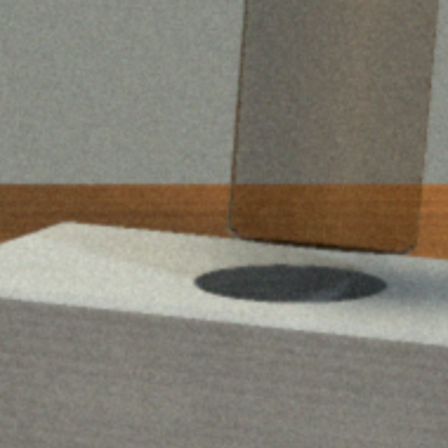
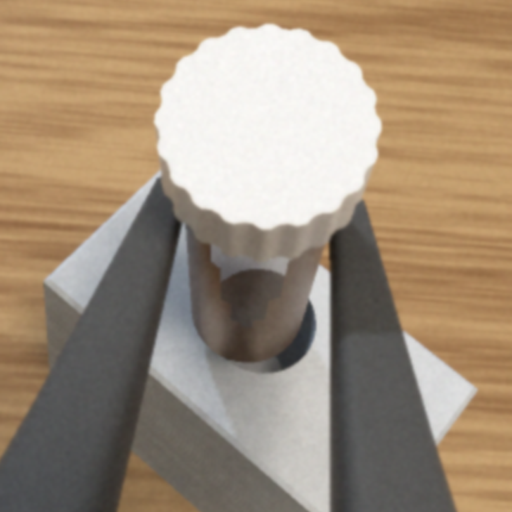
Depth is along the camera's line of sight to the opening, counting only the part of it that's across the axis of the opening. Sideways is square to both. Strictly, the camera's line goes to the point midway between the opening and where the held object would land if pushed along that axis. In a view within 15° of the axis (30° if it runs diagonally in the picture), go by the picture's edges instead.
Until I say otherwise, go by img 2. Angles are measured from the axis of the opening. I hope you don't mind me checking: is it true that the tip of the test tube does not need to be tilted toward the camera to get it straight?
No
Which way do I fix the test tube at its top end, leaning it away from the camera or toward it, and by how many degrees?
Away from the camera, 9°
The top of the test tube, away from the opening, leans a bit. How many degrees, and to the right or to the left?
4° to the left
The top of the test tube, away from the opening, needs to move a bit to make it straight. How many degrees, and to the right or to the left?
4° to the right
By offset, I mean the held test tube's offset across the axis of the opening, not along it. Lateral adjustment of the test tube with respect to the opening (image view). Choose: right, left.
Right
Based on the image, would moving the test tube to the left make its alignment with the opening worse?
Yes
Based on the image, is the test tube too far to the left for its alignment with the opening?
Yes
